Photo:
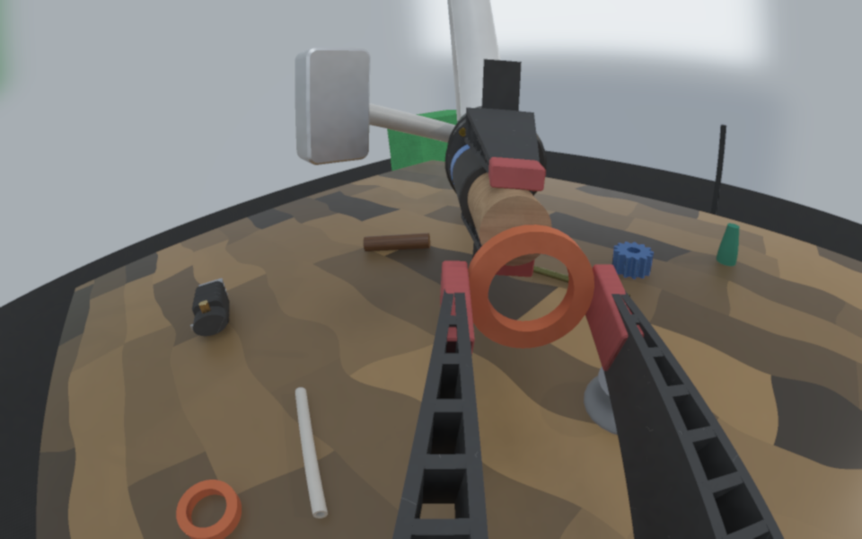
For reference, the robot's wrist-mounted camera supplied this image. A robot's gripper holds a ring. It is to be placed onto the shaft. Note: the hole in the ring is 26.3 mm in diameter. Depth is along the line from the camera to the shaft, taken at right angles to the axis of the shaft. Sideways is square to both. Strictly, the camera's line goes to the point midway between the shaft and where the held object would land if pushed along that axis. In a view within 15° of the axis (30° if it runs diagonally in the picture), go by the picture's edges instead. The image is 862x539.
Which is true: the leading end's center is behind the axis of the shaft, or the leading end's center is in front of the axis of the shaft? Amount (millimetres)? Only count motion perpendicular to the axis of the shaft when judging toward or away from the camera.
17 mm behind

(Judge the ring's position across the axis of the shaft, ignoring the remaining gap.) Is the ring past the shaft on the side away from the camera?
Yes

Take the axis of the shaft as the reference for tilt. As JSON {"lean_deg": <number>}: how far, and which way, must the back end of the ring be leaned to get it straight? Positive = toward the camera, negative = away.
{"lean_deg": -2}

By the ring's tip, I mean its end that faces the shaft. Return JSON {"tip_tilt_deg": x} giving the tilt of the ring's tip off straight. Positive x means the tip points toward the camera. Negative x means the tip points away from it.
{"tip_tilt_deg": -2}

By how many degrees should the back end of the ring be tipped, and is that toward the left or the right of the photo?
2°, toward the right.

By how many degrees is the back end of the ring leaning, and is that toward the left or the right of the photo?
2°, toward the left.
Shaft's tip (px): (516, 231)
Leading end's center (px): (528, 284)
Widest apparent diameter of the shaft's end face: 74 px
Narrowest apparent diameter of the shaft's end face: 68 px
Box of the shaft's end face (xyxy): [479, 196, 551, 265]
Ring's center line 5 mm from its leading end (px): (531, 292)
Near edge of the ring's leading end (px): (500, 232)
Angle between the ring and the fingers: 17 degrees
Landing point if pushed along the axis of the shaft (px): (527, 283)
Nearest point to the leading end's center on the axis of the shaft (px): (517, 233)
